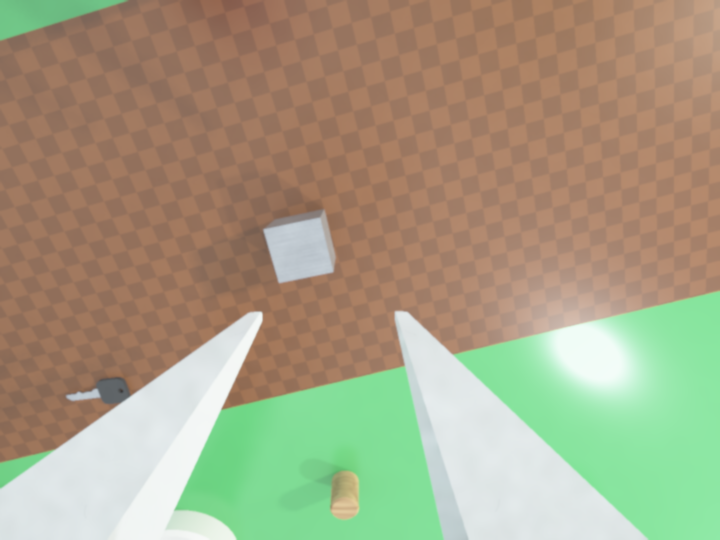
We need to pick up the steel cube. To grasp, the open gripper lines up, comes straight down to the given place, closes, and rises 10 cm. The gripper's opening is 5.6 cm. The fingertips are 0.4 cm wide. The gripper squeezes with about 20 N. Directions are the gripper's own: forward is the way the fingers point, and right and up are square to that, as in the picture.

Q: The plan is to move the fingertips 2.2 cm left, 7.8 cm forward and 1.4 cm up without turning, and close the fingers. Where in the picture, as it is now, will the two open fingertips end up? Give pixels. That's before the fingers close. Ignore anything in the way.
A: (253, 240) and (346, 240)

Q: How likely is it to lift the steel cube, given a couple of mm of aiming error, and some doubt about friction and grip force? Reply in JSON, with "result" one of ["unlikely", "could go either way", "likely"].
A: {"result": "likely"}

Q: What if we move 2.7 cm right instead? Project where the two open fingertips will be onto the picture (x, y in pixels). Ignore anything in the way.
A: (326, 315) and (458, 314)

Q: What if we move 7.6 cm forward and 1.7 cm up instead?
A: (289, 236) and (382, 236)

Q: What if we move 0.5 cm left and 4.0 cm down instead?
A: (257, 397) and (381, 396)

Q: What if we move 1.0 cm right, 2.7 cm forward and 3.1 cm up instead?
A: (291, 230) and (412, 230)

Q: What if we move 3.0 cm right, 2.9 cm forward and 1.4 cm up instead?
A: (336, 264) and (451, 264)

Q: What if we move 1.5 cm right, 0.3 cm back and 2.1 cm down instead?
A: (298, 364) and (428, 363)

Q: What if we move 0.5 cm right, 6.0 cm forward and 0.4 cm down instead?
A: (295, 278) and (392, 278)

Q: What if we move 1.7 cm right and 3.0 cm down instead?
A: (306, 376) and (431, 375)
